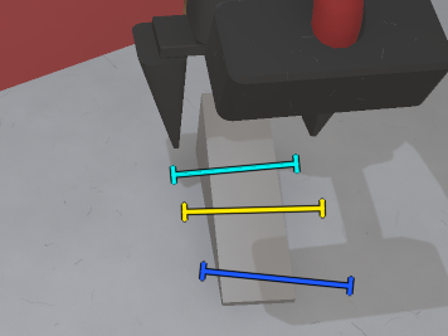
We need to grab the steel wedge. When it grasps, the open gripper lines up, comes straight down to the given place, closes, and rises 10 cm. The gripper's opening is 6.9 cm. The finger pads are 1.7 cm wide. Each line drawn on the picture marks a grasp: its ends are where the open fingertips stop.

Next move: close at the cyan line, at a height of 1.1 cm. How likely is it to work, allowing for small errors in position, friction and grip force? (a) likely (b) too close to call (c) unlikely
a
